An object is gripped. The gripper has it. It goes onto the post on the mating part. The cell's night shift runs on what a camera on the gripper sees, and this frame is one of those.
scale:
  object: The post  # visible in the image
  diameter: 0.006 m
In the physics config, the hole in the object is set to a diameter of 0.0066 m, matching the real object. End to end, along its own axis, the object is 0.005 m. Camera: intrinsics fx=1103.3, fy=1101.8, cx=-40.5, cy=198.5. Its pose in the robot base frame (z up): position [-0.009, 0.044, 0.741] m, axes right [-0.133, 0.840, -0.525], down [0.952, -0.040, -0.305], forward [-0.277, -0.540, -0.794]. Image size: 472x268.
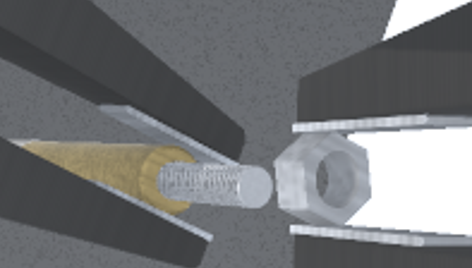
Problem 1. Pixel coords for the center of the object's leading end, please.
x=306, y=178
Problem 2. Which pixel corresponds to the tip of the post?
x=255, y=187
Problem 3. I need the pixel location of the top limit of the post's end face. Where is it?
x=257, y=166
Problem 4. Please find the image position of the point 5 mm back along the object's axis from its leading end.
x=337, y=179
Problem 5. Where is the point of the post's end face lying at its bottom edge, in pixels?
x=254, y=208
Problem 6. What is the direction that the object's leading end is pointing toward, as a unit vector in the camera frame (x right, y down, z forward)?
[-0.41, -0.03, 0.91]
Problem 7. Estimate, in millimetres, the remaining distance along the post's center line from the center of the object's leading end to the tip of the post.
18.0 mm
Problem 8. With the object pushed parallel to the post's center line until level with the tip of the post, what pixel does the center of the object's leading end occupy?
x=218, y=172
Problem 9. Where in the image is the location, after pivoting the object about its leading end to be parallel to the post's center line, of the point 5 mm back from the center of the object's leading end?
x=335, y=180
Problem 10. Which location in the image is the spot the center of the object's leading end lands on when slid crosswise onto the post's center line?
x=347, y=195
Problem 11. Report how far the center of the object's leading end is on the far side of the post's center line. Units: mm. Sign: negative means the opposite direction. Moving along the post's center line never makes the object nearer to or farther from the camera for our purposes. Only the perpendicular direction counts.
-6.1
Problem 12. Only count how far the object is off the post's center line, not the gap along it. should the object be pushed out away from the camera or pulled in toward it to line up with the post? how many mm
pushed out away from the camera, 6.1 mm
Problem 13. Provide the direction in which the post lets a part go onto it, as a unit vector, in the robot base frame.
[-0.27, -0.80, -0.53]
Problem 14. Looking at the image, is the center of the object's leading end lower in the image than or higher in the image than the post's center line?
Higher
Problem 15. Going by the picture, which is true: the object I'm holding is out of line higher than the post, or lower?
higher
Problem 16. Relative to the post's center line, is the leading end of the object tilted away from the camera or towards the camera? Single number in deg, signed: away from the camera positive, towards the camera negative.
-3
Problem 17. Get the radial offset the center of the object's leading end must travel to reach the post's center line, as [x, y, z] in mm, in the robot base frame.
[0.5, 3.4, -5.3]
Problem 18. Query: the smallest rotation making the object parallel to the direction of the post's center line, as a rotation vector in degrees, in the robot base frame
[3, 1, -3]
